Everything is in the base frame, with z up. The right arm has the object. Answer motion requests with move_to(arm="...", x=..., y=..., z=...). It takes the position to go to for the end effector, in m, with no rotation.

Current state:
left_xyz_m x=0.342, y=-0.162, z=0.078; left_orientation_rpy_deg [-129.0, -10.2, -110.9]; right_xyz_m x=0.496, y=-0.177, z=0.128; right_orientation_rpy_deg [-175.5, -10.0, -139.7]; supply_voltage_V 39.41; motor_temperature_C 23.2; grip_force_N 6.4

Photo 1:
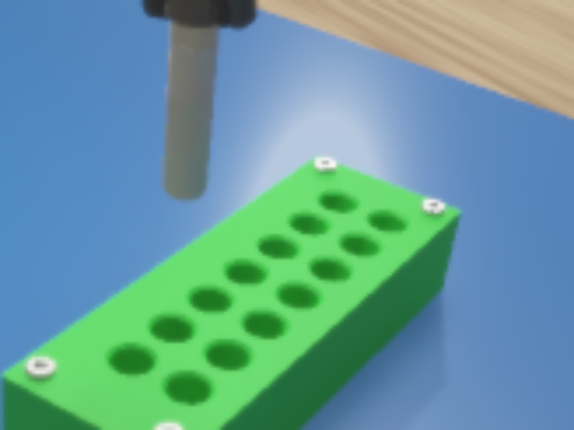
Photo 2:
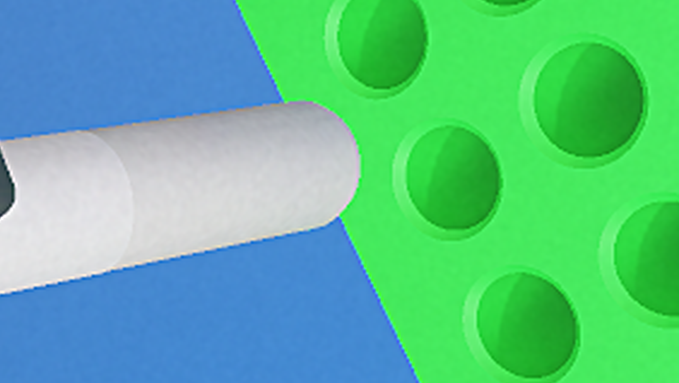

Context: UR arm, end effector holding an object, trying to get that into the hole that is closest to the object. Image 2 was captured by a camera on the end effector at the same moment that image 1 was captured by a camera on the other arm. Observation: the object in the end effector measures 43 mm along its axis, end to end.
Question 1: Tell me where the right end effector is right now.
x=0.496, y=-0.177, z=0.128
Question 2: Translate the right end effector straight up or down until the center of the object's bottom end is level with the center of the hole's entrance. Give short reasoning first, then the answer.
Now at x=0.496, y=-0.177, z=0.128
Move by x=0.000, y=0.000, z=-0.034
x: 0.496 + 0.000 = 0.496
y: -0.177 + 0.000 = -0.177
z: 0.128 - 0.034 = 0.094
Answer: move_to(arm="right", x=0.496, y=-0.177, z=0.094)
